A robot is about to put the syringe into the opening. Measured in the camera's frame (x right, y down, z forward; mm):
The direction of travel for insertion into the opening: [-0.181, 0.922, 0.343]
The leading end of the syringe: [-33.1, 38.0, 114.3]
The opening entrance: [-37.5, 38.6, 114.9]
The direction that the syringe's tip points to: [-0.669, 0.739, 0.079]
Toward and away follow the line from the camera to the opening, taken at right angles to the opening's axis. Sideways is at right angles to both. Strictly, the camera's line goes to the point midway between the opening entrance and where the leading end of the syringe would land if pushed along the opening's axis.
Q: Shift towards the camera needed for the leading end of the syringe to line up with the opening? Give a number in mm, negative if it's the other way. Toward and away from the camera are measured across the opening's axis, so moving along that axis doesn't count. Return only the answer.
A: -1
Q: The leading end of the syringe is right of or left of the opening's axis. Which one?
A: right
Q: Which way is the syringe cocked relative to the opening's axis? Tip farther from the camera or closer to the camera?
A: closer
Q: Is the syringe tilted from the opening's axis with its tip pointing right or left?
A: left
